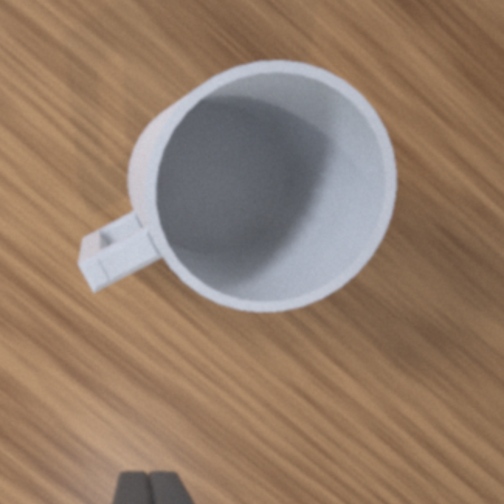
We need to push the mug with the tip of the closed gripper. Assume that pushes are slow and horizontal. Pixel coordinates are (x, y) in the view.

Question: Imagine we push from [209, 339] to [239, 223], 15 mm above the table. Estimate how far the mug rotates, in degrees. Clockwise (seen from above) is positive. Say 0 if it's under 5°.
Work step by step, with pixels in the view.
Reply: In the view, it goes mostly up.
The center of mass is at [215, 189]. Projected to the push's height, it's at [203, 186].
The push's line passes right of the center of mass.
Pushing up, right of the center of mass, turns it counterclockwise.
Answer: -13
